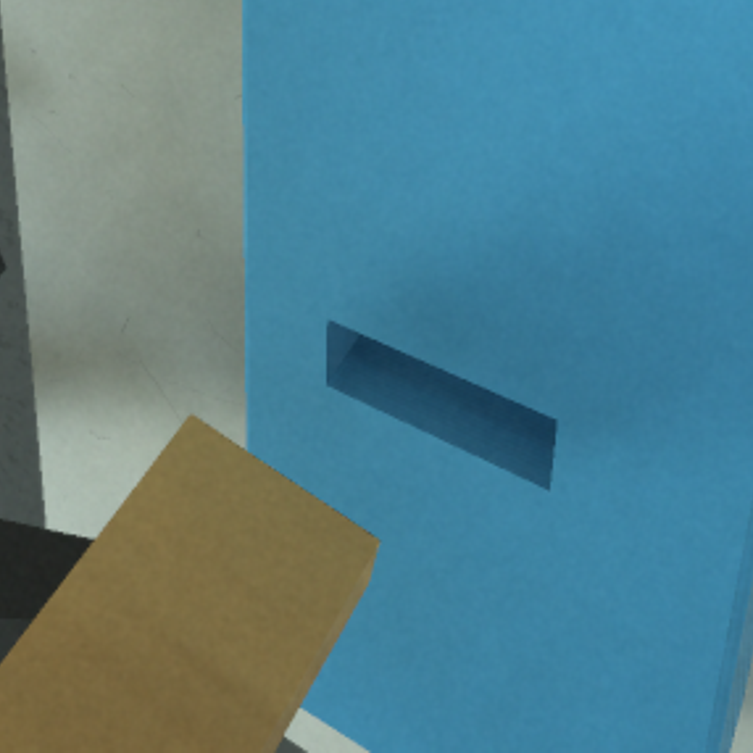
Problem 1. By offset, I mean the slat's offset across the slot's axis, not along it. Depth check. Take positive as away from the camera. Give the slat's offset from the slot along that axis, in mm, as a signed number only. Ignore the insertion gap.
+9.6

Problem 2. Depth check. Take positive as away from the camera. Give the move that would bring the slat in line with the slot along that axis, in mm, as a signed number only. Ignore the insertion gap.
-9.6

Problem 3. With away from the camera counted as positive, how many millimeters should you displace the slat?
-9.6 mm

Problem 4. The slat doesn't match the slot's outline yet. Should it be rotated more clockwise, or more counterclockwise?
It should be rotated more counterclockwise.

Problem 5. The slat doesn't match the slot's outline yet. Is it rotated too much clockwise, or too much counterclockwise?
It's rotated too much clockwise.

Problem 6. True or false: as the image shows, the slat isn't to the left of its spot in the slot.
False

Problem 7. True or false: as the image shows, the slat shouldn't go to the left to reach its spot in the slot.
True

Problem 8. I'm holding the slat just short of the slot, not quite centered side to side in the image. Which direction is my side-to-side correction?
Rightward.

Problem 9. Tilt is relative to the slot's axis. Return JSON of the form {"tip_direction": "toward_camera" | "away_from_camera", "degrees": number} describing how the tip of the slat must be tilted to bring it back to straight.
{"tip_direction": "away_from_camera", "degrees": 3.2}

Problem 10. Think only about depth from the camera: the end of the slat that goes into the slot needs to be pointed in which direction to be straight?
Away from the camera
